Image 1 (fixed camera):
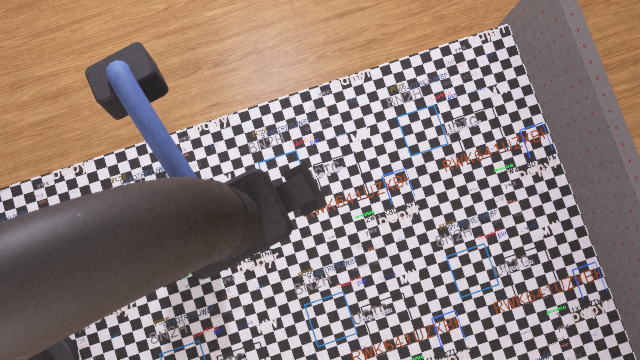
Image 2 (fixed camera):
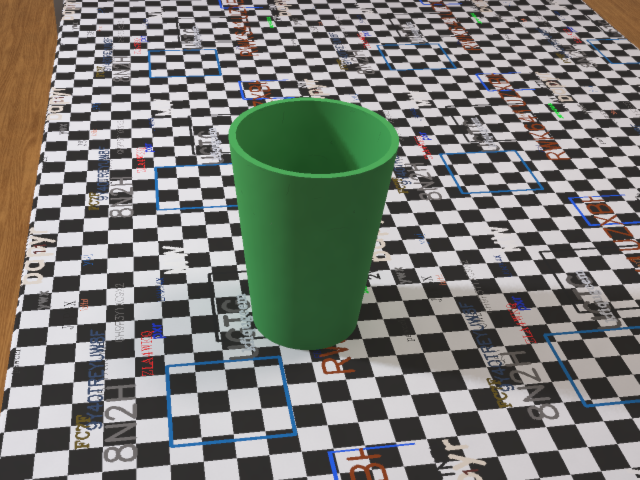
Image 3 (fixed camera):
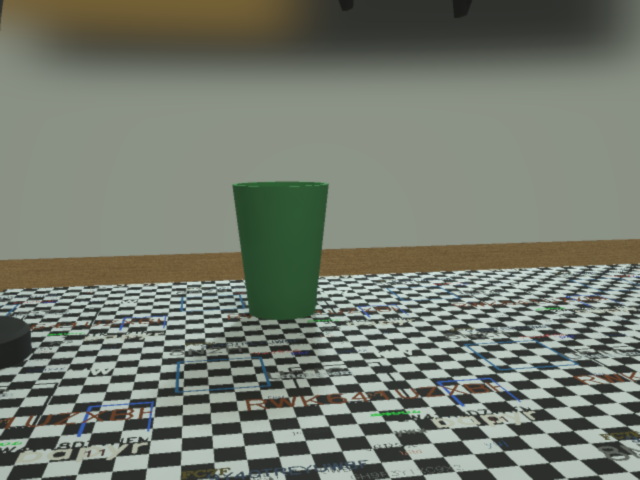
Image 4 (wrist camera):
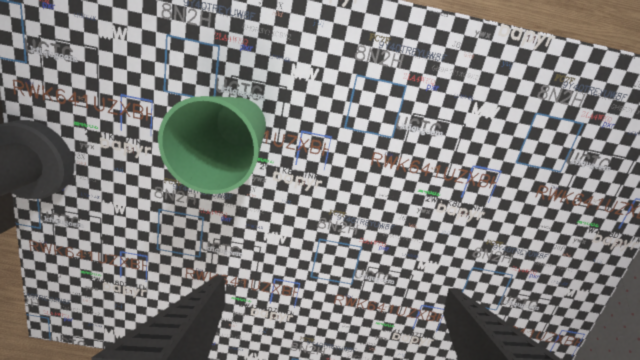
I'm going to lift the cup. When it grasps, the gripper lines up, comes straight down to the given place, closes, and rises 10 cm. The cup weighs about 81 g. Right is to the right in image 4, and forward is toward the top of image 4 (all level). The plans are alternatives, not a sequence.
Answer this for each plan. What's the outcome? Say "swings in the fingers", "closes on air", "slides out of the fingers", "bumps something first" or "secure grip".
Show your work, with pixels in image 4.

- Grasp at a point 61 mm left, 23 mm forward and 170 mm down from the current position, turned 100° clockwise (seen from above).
Open fingertips: (254, 199) and (273, 95)
Their height above the table: 80 mm
Way in: clear.
The fingers overlap it by 30 mm from their tips.
They meet a corner or a slope.
That's too steep for friction to hold.
Answer: slides out of the fingers

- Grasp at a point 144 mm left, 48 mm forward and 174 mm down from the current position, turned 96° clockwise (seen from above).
Open fingertips: (168, 173) and (169, 63)
Their height above the table: 77 mm
Way in: clear.
The fingers overlap it by 34 mm from their tips.
They meet a corner or a slope.
That's too steep for friction to hold.
Answer: slides out of the fingers

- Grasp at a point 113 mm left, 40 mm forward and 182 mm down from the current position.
Open fingertips: (154, 125) and (261, 131)
Their height above the table: 68 mm
Way in: a finger hits the cup at (254, 133).
Answer: bumps something first
